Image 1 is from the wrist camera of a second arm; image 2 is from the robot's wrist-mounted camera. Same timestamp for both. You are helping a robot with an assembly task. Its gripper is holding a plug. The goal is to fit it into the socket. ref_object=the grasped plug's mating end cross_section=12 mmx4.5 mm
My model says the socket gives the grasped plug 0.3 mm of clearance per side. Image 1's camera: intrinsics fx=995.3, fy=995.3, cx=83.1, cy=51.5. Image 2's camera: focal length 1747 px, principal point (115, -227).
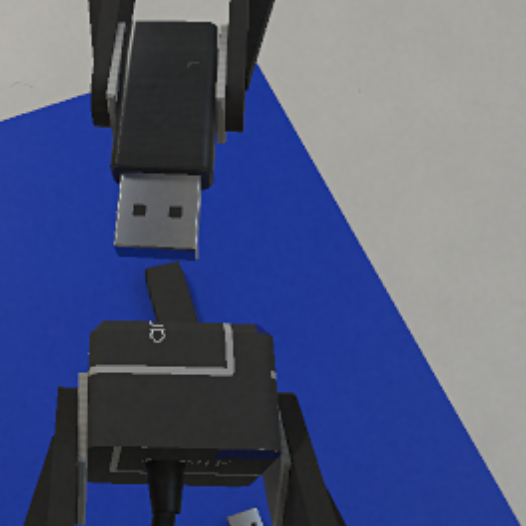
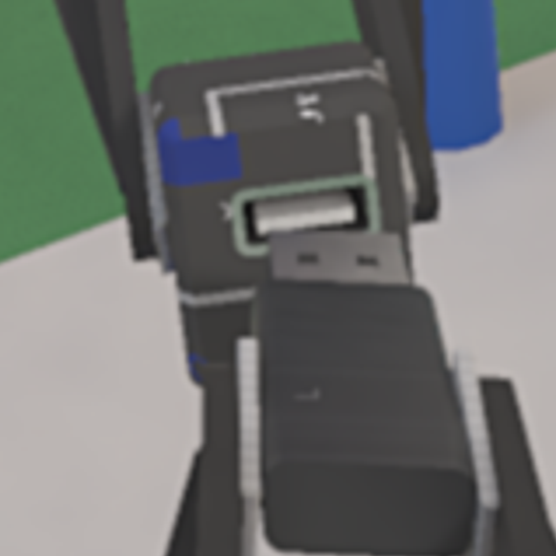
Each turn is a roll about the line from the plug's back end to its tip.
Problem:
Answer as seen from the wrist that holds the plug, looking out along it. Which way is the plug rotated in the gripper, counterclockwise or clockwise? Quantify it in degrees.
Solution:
0°
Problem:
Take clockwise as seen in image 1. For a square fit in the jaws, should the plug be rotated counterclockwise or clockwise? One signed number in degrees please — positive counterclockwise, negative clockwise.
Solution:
0
